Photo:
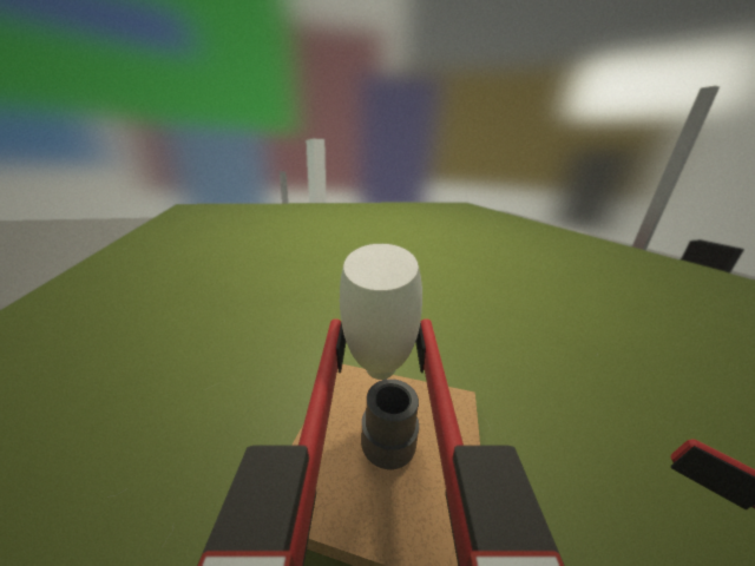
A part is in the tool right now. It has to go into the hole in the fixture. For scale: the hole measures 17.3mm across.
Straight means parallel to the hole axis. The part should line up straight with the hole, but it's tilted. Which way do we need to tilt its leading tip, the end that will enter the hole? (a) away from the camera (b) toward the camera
b
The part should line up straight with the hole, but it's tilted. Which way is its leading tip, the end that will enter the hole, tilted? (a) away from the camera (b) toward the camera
a
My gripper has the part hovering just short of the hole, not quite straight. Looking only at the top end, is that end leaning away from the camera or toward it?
Toward the camera.
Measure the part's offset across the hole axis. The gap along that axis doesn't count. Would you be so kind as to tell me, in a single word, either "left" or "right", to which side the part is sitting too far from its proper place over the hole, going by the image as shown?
left
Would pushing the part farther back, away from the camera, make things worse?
Yes
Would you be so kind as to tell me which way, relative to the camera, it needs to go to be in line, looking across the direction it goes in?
Toward the camera
